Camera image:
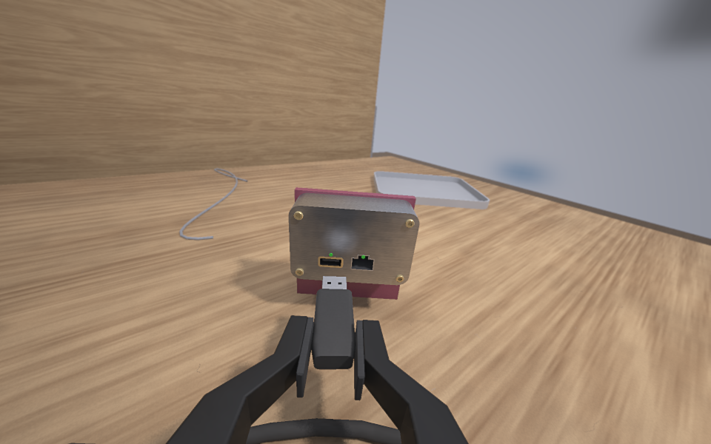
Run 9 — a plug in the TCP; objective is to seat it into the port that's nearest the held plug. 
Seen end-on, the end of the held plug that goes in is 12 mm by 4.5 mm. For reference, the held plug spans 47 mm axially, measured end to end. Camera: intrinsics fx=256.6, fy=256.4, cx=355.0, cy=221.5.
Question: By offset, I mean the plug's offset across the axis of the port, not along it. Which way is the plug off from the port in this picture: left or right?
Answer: right

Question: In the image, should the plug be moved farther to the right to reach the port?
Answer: No

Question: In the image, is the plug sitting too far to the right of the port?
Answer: Yes

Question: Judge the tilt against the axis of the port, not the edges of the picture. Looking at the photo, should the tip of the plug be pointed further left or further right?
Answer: It should be pointed further right.

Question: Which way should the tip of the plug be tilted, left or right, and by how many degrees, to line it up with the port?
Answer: Right, 4.2 degrees

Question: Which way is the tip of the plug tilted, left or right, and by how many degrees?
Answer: Left, 4.2 degrees
